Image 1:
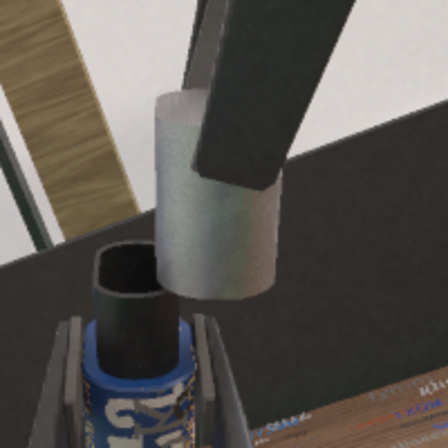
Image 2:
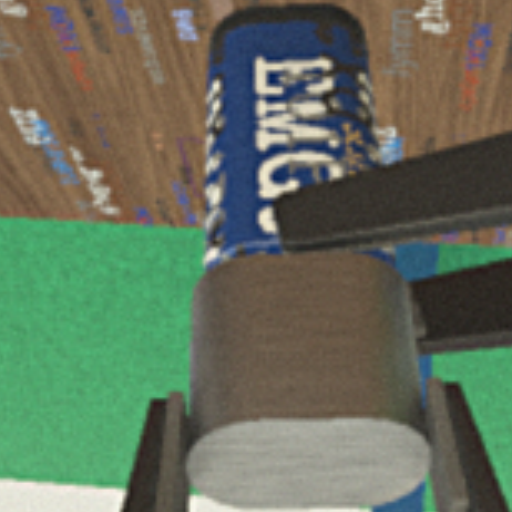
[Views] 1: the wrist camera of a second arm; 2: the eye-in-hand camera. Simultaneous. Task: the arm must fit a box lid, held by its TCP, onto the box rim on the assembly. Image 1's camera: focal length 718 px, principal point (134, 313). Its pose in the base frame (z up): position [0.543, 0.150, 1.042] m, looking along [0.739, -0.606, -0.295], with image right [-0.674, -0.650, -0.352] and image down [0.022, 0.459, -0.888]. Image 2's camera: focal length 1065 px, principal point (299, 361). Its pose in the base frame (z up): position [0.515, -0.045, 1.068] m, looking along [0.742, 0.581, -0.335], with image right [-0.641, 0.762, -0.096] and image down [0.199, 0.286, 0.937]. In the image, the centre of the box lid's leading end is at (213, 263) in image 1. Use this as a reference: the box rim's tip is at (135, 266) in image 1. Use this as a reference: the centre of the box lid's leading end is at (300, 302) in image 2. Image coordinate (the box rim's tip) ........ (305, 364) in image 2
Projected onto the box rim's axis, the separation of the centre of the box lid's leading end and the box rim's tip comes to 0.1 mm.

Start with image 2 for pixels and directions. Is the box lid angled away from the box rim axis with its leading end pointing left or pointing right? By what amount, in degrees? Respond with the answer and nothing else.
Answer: 0 degrees
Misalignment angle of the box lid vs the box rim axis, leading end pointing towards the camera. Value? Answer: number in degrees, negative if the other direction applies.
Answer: 0
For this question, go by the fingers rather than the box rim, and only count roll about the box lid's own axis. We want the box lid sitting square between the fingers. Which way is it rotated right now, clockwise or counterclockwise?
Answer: Right now it's rotated clockwise, by 3°.
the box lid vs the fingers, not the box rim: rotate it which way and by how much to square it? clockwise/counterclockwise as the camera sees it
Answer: counterclockwise, 3°
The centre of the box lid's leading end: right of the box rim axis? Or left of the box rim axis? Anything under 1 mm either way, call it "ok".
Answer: ok
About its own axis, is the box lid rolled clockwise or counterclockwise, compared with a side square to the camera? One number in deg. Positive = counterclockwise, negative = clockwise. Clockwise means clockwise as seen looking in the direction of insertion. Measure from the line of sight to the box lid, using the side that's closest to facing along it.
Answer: -3
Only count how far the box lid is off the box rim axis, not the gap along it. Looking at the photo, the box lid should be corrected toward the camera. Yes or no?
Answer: No
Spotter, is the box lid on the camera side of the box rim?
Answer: Yes
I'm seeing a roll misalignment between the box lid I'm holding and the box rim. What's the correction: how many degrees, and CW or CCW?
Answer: 3° CCW
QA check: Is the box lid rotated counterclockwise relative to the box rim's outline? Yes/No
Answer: No
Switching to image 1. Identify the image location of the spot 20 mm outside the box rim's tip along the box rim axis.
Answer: (132, 167)
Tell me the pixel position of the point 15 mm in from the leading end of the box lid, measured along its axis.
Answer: (215, 189)
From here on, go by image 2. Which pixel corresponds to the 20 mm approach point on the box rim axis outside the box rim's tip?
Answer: (310, 463)
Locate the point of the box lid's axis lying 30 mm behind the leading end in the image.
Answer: (309, 463)
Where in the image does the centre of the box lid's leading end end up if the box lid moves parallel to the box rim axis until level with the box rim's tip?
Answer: (300, 302)
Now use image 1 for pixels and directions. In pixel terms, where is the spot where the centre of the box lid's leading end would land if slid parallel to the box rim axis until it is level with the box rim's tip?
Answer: (213, 263)
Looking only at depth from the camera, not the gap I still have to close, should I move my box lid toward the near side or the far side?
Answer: Toward the near side.
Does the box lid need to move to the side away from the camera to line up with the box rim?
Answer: No
